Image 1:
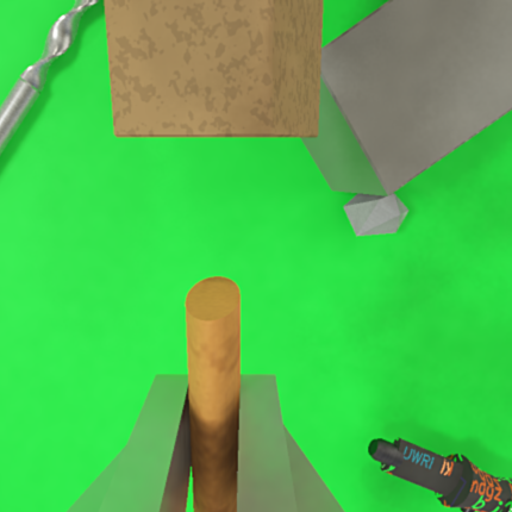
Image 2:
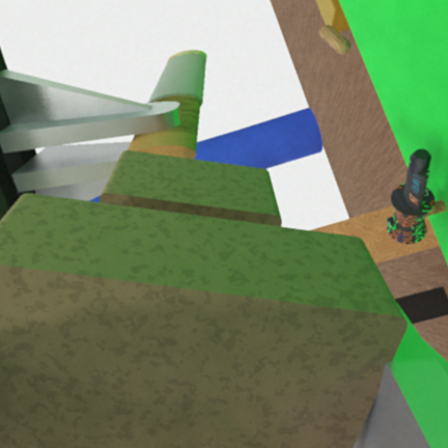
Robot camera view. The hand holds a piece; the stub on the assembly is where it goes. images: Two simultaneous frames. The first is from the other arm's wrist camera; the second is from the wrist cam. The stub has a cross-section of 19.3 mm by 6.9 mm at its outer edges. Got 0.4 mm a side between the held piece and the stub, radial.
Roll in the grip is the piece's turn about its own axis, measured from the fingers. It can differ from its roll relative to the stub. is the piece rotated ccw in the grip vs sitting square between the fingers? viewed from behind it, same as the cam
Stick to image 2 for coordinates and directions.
no
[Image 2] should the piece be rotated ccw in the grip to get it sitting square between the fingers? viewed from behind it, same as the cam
yes
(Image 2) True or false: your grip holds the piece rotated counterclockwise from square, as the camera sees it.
False
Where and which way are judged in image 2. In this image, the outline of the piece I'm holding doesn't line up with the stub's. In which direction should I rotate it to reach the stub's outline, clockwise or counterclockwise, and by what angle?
Counterclockwise, 17°.
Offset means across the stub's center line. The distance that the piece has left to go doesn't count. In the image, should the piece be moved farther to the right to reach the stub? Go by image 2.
No
